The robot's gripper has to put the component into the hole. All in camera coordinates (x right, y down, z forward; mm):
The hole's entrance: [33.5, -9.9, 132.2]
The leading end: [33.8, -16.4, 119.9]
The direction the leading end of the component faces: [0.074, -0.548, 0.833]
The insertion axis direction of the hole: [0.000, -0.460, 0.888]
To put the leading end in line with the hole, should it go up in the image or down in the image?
Down
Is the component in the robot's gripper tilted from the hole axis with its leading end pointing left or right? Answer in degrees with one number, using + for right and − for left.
+4
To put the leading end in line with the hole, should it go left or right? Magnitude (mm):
Left, 0.3 mm
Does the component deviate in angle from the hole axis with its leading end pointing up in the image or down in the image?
Up
